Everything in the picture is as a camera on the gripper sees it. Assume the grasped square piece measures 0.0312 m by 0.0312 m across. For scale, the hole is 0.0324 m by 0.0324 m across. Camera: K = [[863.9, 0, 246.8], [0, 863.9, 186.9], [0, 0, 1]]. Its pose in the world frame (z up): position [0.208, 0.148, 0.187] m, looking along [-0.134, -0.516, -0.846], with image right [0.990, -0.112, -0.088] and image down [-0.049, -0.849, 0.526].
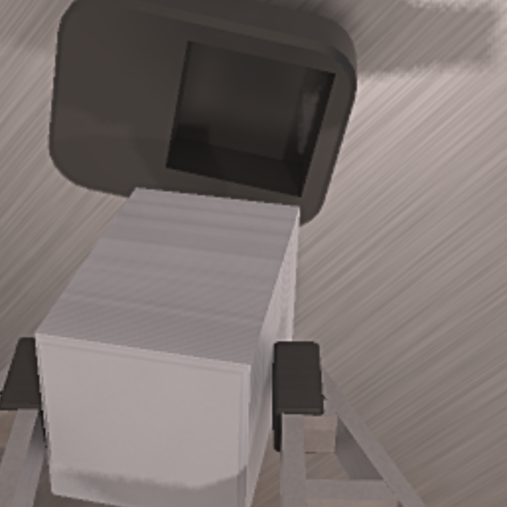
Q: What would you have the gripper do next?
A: Swing the grasped square piece's tail end 7° right and 4° away from the camera, pivoting on its tip. Turn it 11° clockwise, as seen from its tail end. Move the grasped square piece 13 mm toward the camera. Then push it straight in.

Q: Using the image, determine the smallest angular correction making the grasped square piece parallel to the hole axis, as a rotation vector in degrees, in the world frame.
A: [6, 6, 0]

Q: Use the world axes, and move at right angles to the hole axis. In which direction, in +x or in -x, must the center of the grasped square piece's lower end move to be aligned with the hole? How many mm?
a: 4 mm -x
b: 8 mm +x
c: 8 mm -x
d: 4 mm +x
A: d

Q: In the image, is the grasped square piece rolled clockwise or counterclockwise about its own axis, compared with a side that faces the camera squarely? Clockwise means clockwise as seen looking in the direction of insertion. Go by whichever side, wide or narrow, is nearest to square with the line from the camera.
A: Counterclockwise

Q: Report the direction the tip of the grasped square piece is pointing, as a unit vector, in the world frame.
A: [0.10, -0.10, -0.99]

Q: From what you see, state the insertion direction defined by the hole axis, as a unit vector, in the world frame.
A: [0.00, 0.00, -1.00]
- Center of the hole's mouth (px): [247, 122]
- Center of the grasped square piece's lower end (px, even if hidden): [217, 265]
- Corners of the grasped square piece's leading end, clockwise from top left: [144, 191], [294, 208], [287, 335], [148, 315]
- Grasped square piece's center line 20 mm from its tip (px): [191, 324]
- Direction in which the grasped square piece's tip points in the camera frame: [0.20, -0.44, 0.87]
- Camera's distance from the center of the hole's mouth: 19.3 cm
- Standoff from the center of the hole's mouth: 36 mm
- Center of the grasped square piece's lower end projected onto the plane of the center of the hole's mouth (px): [236, 169]
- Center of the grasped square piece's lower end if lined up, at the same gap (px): [229, 212]
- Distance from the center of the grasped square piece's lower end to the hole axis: 13 mm
